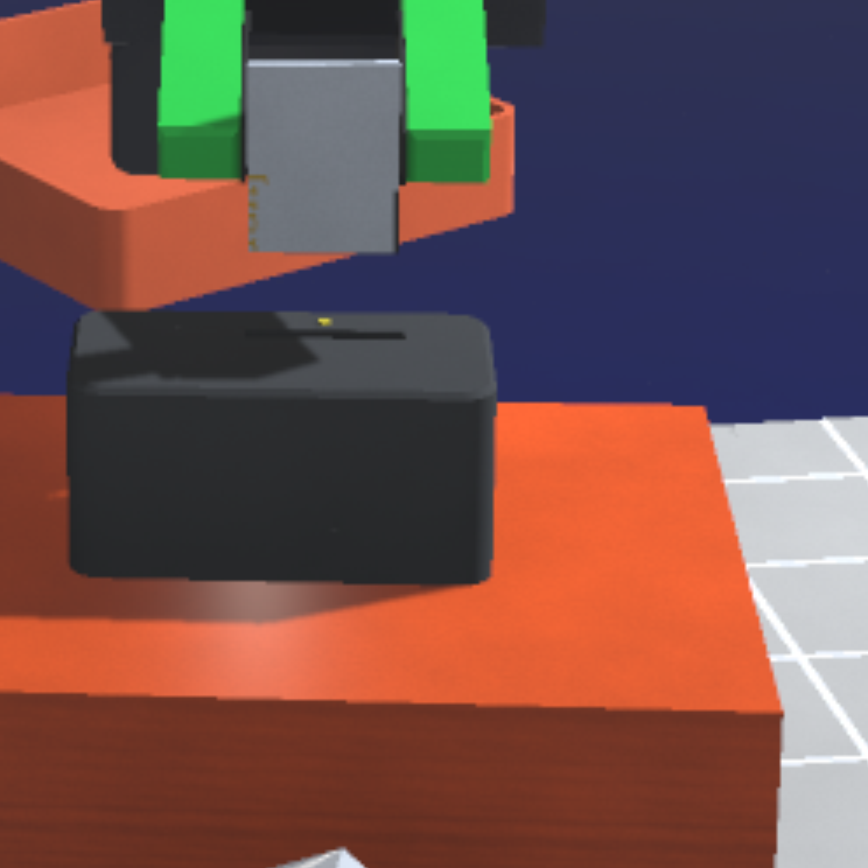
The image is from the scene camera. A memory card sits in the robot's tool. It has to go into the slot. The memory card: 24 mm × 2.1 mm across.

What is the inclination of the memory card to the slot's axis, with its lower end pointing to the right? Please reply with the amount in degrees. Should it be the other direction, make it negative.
1
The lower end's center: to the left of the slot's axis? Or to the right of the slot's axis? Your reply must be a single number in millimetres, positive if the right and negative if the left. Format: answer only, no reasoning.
-0.3
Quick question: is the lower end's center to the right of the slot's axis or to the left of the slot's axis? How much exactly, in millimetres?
Left, 0.3 mm
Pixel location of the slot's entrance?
(324,333)
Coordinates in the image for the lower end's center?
(323,251)
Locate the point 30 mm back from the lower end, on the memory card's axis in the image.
(323,74)
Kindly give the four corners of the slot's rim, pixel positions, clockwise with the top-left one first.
(245,328), (403,331), (403,339), (245,336)
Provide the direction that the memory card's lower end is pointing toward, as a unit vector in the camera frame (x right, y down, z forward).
[0.05, 0.95, 0.32]
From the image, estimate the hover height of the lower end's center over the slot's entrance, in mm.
14.4 mm
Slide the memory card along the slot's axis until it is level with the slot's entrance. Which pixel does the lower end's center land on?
(322,333)
